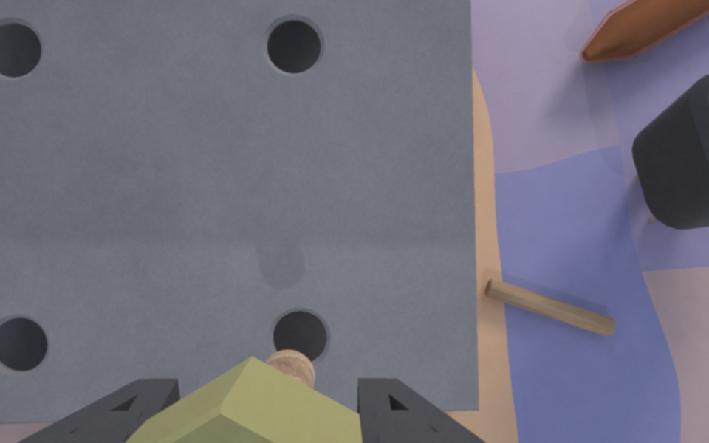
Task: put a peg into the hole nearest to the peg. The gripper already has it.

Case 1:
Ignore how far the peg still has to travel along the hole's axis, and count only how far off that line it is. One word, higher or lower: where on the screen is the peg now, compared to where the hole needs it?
lower
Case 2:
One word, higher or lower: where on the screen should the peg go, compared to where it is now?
higher
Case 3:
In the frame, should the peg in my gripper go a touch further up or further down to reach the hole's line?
up
